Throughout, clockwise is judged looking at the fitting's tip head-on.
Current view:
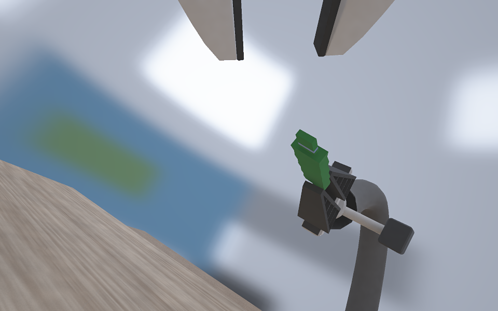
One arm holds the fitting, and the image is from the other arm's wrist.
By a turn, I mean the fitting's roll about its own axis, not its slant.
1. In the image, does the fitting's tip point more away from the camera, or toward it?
toward
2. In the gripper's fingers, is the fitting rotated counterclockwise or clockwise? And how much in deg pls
10° clockwise
